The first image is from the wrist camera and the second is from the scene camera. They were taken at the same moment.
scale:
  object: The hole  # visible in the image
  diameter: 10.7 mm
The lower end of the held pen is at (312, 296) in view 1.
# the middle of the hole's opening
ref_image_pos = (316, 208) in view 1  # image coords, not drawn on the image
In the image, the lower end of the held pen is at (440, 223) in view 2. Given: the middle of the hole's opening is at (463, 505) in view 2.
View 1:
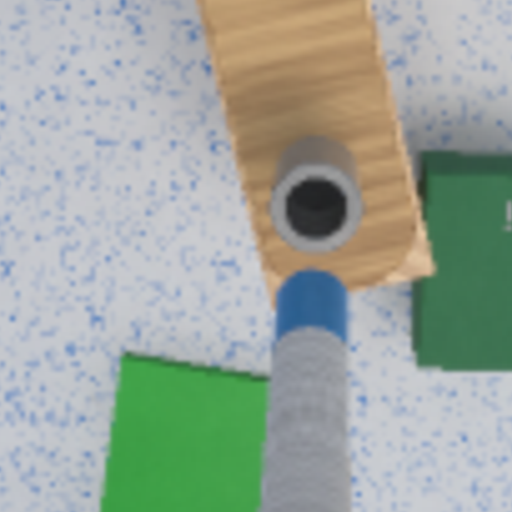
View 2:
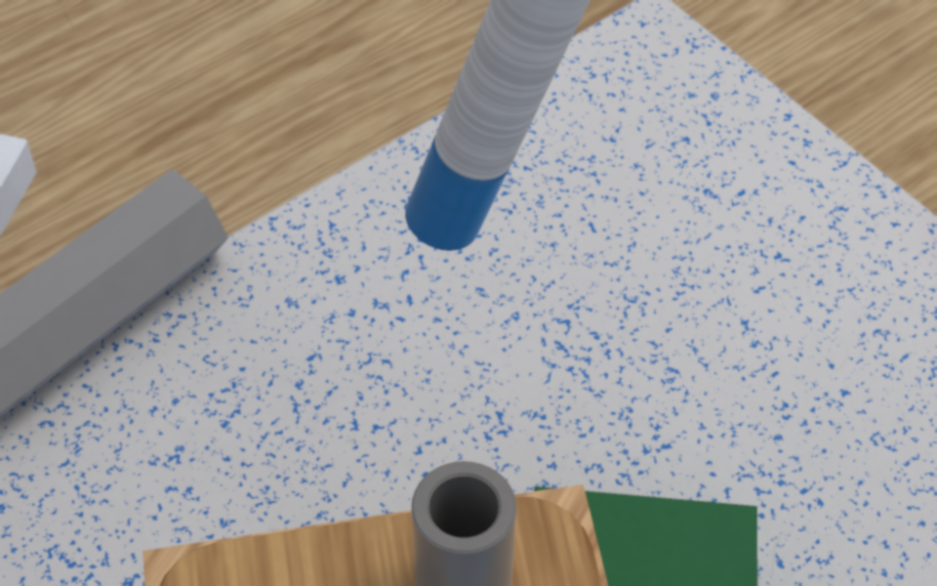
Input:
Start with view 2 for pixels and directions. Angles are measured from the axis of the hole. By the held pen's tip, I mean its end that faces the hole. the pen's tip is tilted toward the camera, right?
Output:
no

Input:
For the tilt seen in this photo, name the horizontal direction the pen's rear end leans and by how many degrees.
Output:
Right, 16°

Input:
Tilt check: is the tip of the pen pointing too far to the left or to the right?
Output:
left
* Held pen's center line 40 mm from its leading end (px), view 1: (305, 489)
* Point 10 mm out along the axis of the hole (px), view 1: (315, 221)
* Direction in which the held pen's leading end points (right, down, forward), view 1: [0.01, -0.27, 0.96]
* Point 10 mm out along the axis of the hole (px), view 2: (463, 472)
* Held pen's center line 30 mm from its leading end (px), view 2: (513, 58)
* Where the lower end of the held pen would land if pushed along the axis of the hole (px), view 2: (444, 504)
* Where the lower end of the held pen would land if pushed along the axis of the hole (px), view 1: (316, 191)

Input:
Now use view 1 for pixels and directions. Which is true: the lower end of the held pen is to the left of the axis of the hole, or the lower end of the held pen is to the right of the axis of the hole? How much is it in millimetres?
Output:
0.0 mm
